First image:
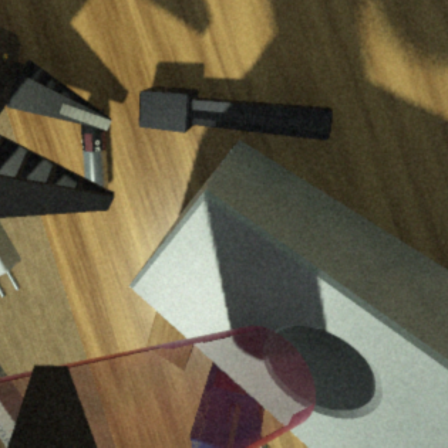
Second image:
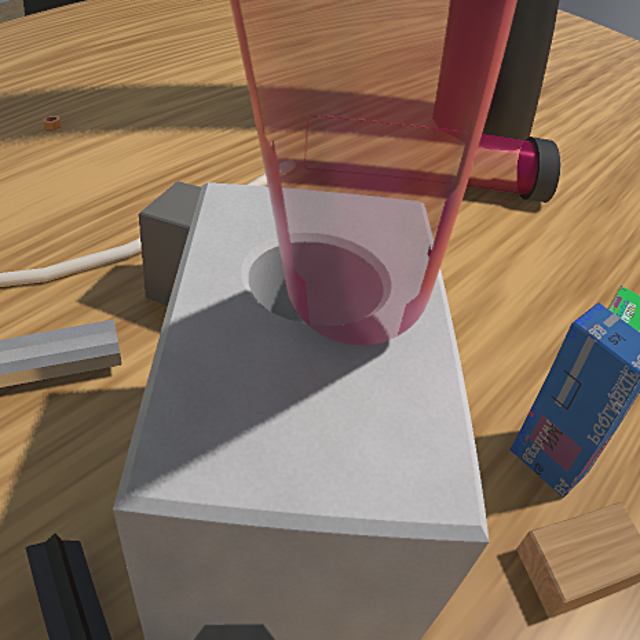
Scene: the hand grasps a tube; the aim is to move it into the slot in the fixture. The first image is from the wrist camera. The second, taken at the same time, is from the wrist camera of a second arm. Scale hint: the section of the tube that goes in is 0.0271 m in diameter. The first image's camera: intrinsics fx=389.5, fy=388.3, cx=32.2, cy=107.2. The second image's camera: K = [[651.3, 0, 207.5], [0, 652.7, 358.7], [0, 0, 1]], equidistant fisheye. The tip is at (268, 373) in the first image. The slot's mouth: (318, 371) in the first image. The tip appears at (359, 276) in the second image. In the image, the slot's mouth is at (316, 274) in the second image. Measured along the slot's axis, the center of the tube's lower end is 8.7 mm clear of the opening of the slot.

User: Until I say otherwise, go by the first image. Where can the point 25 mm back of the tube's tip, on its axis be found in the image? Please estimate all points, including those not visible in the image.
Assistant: (226, 387)
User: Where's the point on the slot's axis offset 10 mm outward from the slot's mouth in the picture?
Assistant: (318, 394)
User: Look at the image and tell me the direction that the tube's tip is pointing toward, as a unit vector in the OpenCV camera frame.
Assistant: [0.81, 0.20, 0.55]
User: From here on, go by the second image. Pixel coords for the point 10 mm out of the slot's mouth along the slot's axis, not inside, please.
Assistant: (321, 234)
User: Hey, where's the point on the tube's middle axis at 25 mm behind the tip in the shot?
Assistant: (363, 207)
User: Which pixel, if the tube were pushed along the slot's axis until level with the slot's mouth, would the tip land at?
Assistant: (352, 312)
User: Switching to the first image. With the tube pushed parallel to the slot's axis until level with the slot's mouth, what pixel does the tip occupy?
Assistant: (270, 354)
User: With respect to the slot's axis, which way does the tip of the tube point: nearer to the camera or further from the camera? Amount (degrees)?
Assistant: 21 deg further
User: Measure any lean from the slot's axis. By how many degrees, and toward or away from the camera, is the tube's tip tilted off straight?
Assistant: 21 degrees, away from the camera.
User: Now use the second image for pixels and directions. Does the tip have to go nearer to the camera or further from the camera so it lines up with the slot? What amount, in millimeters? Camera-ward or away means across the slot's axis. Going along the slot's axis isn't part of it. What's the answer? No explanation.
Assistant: 10 mm further
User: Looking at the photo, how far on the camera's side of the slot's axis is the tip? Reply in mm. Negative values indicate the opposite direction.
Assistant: 10
